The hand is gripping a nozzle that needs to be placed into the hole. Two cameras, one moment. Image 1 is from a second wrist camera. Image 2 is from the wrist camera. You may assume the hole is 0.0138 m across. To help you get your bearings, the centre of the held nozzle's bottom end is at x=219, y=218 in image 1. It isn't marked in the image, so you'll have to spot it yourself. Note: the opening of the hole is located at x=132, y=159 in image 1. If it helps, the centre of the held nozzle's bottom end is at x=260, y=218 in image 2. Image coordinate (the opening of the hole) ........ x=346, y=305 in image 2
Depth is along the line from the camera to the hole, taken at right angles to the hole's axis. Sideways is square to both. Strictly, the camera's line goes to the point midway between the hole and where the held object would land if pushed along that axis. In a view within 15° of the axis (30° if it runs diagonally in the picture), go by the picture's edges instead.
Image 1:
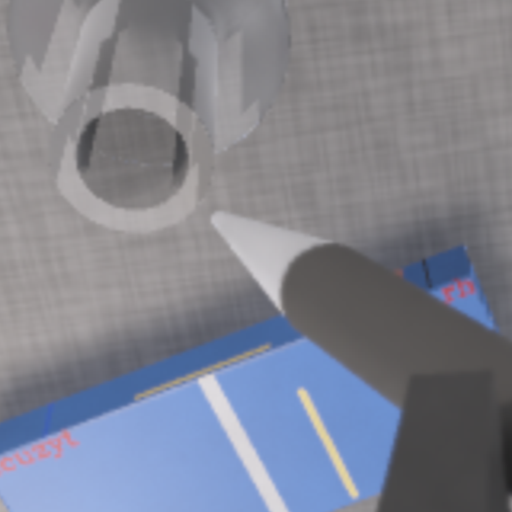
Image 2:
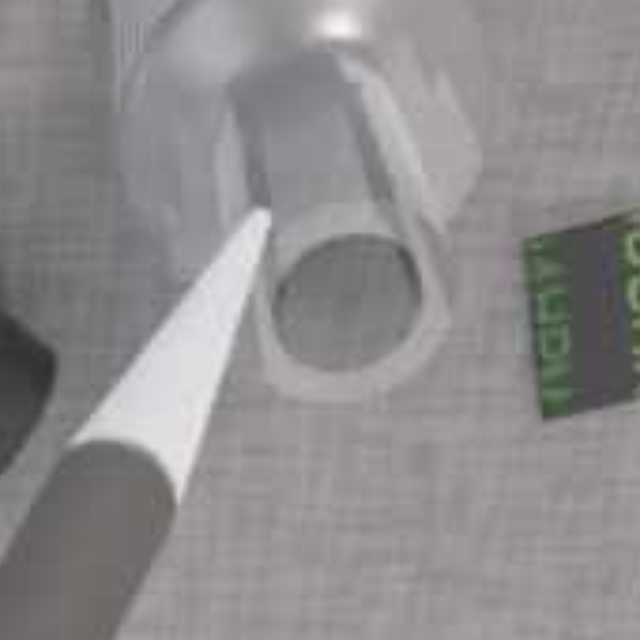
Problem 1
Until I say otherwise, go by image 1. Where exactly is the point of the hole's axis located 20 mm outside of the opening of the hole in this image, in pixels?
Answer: x=122, y=226
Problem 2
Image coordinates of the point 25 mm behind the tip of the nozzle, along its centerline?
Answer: x=279, y=259
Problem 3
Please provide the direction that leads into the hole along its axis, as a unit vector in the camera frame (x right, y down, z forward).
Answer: [-0.18, -0.50, 0.85]
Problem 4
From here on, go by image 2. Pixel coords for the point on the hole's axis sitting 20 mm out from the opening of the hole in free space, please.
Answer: x=371, y=400
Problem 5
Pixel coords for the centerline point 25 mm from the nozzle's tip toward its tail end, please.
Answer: x=176, y=375
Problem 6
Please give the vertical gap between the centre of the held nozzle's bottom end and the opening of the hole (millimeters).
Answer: 1.5
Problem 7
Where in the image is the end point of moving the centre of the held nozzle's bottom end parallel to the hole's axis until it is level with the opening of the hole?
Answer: x=258, y=212
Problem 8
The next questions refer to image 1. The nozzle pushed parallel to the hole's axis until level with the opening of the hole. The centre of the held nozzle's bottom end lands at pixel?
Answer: x=219, y=214
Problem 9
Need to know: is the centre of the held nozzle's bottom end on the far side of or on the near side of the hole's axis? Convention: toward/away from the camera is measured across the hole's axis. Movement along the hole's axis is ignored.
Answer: Far side
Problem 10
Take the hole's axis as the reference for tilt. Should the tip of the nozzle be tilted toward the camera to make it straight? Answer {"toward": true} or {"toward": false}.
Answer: {"toward": true}
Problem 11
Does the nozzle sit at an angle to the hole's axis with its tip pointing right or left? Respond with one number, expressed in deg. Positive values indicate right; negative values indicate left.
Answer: -15
